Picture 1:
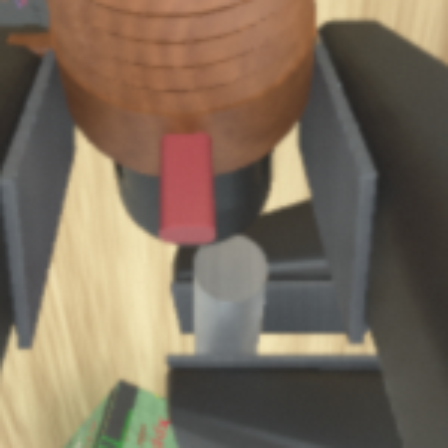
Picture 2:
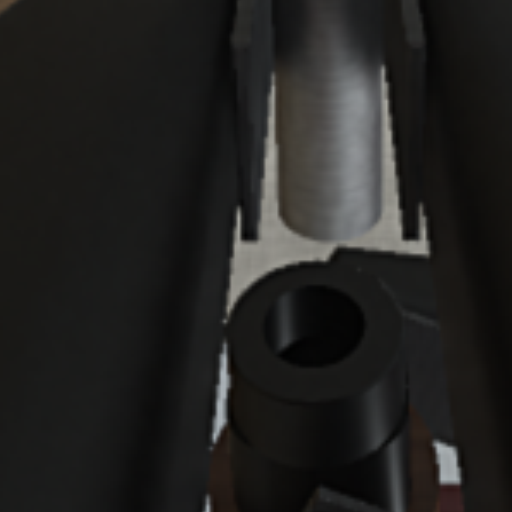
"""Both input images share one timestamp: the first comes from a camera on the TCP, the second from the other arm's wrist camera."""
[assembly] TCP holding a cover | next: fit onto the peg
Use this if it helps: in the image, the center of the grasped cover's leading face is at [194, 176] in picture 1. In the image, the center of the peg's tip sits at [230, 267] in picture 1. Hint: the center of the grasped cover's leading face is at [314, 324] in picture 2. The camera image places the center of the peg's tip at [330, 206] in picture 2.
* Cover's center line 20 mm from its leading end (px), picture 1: [186, 69]
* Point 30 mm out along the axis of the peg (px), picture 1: [237, 126]
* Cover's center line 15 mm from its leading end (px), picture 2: [321, 435]
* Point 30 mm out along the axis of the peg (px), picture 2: [333, 460]
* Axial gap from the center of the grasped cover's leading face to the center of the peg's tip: 18 mm
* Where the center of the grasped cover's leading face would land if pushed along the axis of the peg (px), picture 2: [311, 174]
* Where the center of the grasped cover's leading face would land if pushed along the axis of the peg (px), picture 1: [195, 253]
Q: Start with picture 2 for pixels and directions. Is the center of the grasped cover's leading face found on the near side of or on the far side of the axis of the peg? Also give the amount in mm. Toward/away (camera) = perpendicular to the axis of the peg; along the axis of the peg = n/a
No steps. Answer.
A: Far side, 5 mm
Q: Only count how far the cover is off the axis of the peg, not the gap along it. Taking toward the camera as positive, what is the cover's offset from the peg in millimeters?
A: -5 mm
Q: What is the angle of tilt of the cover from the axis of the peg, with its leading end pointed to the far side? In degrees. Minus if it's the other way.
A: -2.0
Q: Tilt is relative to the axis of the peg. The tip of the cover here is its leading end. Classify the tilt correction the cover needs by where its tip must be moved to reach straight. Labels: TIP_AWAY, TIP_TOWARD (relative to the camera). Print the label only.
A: TIP_AWAY
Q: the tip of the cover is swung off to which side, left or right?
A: left
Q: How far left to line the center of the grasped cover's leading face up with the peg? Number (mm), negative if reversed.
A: -2
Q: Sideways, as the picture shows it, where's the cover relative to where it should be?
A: Too far left
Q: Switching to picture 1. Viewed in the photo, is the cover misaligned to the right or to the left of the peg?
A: Left
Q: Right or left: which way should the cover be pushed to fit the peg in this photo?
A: It should be pushed to the right.
